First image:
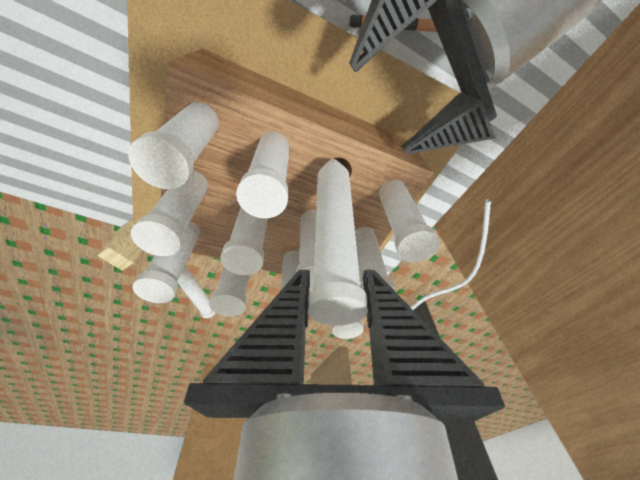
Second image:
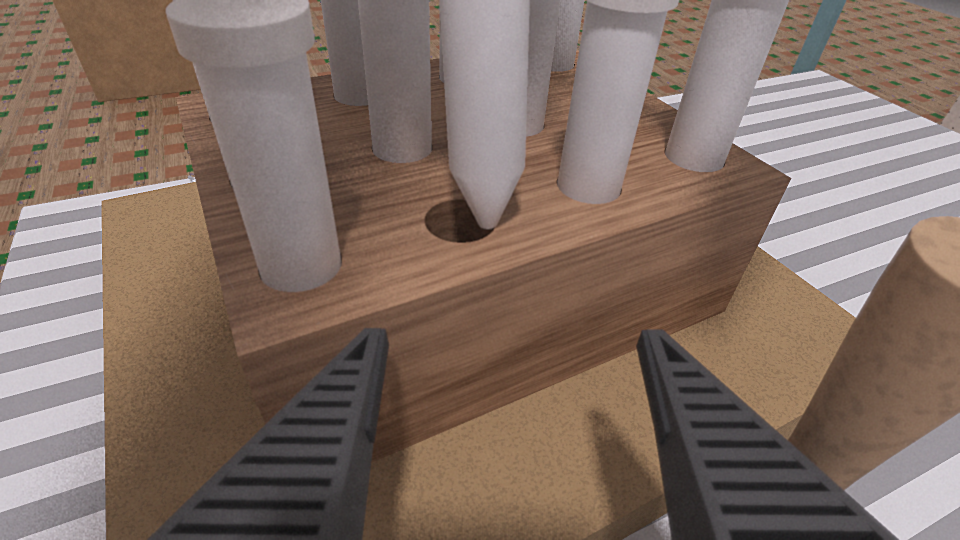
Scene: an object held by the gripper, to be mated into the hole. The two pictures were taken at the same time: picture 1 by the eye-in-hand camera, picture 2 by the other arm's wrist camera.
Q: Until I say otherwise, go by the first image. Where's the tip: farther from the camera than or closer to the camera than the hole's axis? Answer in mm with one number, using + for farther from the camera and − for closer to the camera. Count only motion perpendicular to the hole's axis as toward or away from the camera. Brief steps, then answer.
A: The first image: tip at [332, 161], hole at [337, 171]
The second image: tip at [487, 224], hole at [460, 220]
Let g be the gap along the axis, d the offset away from the first image's camera, and s the offset to the right in the first image
s ≈ -1.9 mm
In the first image it looks -7.1 mm out along the axis: 0.45 g + 0.89 d + 0.01 s = -7.1
In the second image it looks -1.0 mm out along the axis: 0.8 g + 0.29 d - 0.52 s = -1.0
Solving: g = 0.5 mm, d = -8.2 mm
Answer: -8.2
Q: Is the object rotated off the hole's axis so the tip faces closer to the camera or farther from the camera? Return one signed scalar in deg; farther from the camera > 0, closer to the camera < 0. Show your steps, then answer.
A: If it were straight, the object would be seen about 25° from end-on
It's seen about 32° from end-on
Its rear end leans 32 - 25 = 7° farther from the camera, so its tip points closer to the camera
Answer: -7
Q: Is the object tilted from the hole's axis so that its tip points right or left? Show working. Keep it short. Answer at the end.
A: Tip at [332, 161]
50 mm back along its center line: [334, 208]
If it were straight, that would be at [339, 199]
The difference has a component of 6.6 px left
At about 1.75 px/mm, that's 6.6 / 1.75 = 3.8 mm
Its rear end leans asin(3.8 / 50) = 4° that way, so its tip points right
Answer: right
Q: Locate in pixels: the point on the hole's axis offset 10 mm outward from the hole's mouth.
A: [338, 178]
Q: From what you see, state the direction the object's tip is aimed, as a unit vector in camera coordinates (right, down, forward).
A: [0.01, -0.74, 0.67]
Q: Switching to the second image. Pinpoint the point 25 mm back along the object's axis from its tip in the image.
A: [486, 143]
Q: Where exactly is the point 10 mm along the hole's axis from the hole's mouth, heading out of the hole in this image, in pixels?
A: [461, 192]
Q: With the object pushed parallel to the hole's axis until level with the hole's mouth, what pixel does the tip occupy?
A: [487, 225]
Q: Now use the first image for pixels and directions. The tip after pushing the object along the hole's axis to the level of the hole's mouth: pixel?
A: [332, 161]
